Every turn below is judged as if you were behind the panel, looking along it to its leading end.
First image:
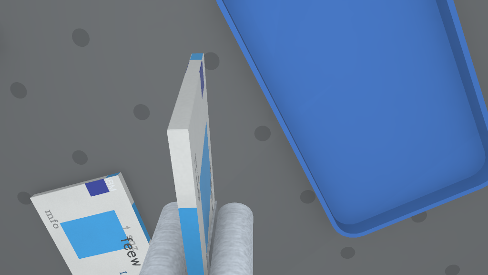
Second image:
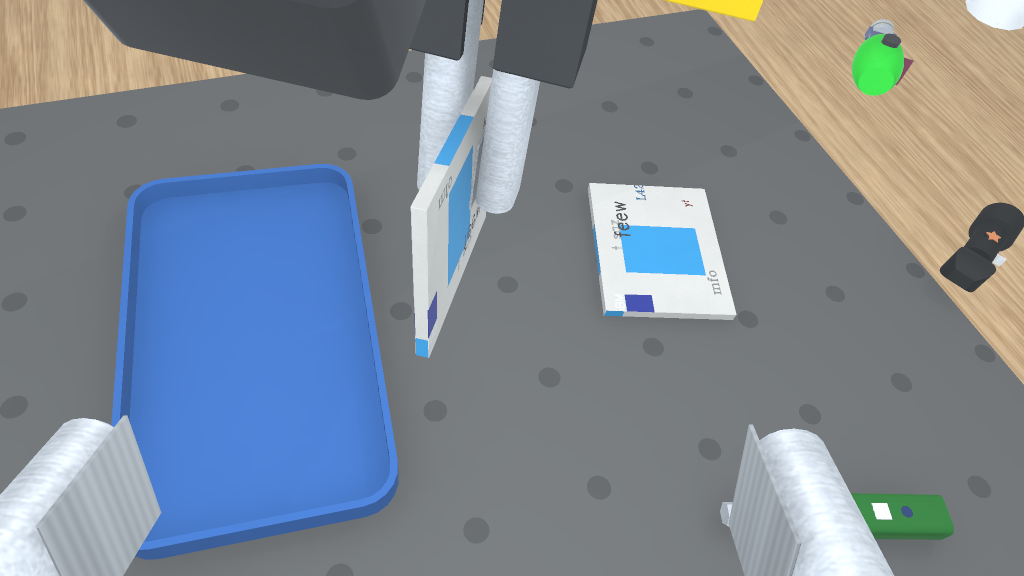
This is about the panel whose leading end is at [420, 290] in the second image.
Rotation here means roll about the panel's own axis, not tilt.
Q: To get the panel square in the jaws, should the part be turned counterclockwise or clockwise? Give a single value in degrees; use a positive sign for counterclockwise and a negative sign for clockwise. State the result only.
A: 4
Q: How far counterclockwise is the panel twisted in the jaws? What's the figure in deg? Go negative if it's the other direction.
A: -4
